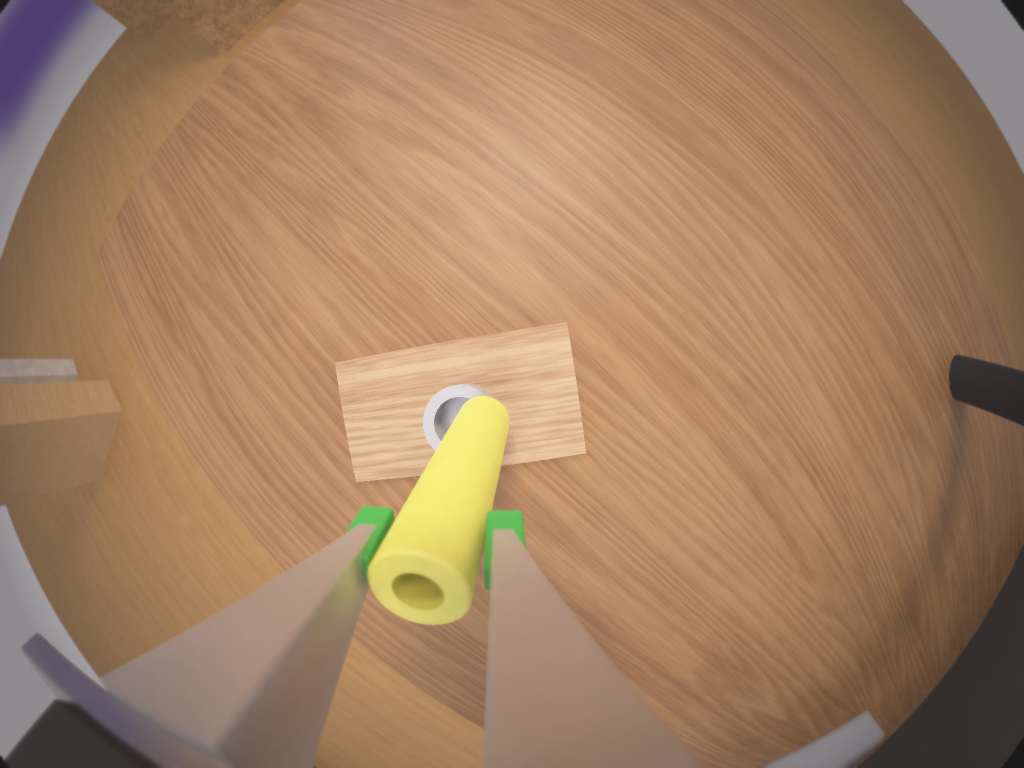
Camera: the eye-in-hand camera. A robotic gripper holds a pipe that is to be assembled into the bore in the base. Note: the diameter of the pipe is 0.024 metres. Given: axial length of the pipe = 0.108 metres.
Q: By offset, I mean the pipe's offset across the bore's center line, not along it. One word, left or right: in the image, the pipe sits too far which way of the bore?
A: right
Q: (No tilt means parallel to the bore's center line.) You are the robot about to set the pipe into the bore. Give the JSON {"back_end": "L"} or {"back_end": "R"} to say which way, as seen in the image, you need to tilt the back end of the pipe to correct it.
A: {"back_end": "R"}
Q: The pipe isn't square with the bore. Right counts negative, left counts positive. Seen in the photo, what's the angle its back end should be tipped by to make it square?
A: -2°
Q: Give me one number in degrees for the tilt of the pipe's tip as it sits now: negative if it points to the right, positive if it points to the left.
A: -2°
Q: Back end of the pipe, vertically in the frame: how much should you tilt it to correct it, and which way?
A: 13°, up
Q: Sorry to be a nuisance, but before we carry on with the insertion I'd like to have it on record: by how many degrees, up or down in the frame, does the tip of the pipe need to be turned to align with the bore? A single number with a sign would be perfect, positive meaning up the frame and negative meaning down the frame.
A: -13°
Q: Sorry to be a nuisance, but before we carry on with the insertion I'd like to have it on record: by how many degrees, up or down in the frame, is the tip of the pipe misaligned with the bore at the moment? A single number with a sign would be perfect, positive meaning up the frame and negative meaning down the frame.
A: +13°
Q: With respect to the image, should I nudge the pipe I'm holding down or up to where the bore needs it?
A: down
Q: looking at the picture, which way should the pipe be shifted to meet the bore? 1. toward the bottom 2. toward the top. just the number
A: 1
